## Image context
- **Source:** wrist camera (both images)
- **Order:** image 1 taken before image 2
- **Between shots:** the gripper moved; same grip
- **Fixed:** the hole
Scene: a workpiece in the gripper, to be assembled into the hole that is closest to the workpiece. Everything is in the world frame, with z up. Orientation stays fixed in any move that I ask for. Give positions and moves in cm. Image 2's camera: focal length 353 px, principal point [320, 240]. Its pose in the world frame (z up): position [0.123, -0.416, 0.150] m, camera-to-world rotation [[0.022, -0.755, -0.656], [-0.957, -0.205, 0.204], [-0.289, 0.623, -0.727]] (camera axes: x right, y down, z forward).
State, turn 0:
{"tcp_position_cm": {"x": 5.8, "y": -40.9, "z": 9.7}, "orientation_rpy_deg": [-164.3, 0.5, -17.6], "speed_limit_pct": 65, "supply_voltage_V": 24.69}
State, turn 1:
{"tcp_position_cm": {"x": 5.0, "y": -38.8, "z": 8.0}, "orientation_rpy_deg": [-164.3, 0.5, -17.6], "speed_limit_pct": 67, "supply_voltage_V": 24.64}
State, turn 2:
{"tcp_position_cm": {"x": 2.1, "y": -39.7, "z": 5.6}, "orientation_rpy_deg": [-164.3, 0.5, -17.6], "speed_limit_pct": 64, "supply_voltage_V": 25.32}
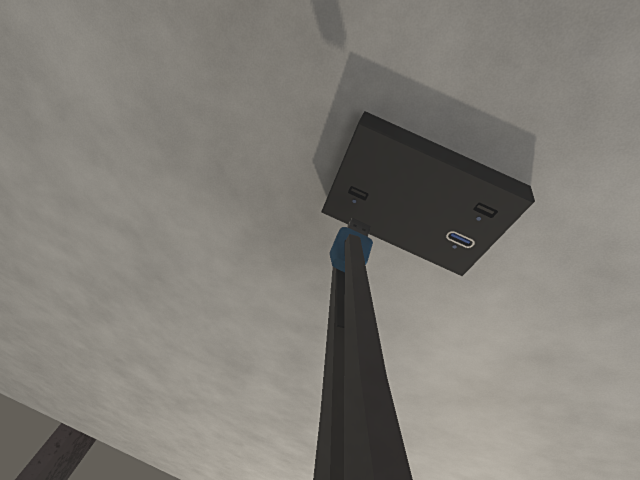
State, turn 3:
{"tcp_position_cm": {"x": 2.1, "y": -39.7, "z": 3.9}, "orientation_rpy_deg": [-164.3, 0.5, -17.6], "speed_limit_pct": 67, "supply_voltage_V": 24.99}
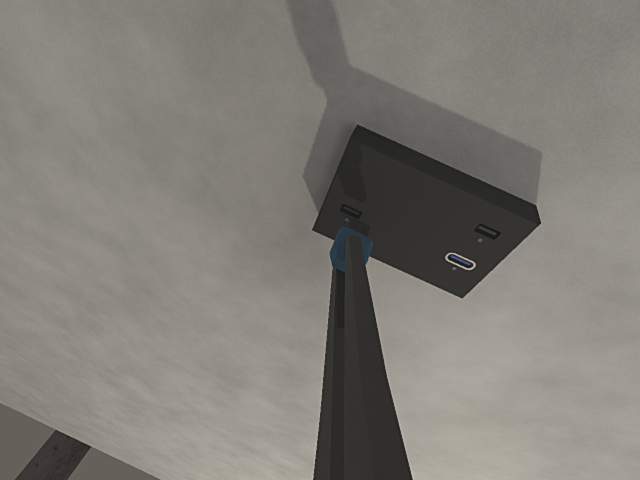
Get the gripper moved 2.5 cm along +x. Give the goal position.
{"x": 4.6, "y": -39.7, "z": 3.9}
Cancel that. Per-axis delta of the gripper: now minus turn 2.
{"x": 0.0, "y": 0.0, "z": -1.7}
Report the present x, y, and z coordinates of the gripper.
{"x": 2.1, "y": -39.7, "z": 3.9}
